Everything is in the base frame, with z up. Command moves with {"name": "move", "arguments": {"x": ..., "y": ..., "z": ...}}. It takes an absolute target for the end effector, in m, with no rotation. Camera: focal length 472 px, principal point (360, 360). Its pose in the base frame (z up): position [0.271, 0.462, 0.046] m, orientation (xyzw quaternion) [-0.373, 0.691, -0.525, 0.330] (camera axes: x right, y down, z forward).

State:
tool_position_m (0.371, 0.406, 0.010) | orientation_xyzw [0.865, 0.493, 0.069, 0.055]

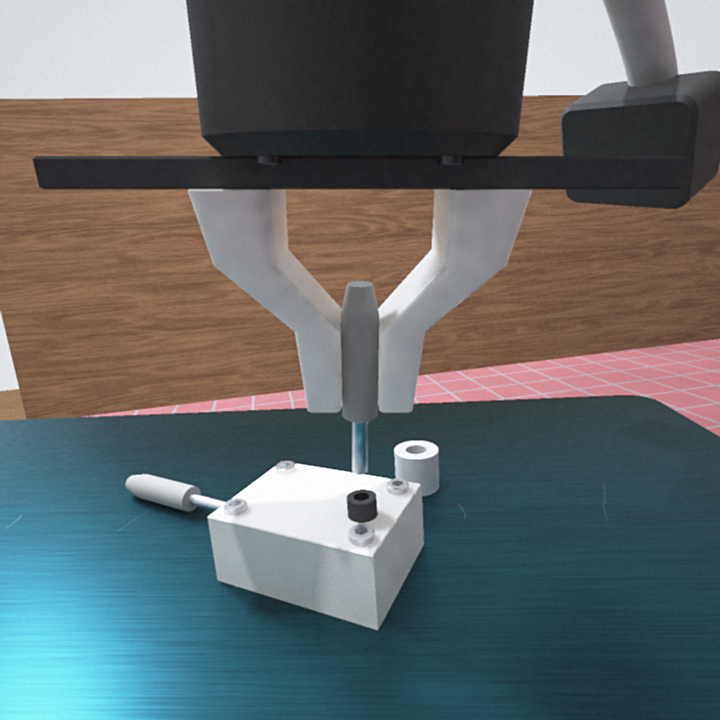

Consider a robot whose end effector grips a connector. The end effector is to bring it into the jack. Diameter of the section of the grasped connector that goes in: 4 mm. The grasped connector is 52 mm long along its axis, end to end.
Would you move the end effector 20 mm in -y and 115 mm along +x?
{"name": "move", "arguments": {"x": 0.486, "y": 0.386, "z": 0.010}}
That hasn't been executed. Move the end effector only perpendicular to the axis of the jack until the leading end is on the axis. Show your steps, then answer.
Now at (0.371, 0.406, 0.010)
Move by (-0.002, 0.001, 0.000)
x: 0.371 - 0.002 = 0.369
y: 0.406 + 0.001 = 0.407
z: 0.010 + 0.000 = 0.010
So: {"name": "move", "arguments": {"x": 0.369, "y": 0.407, "z": 0.010}}
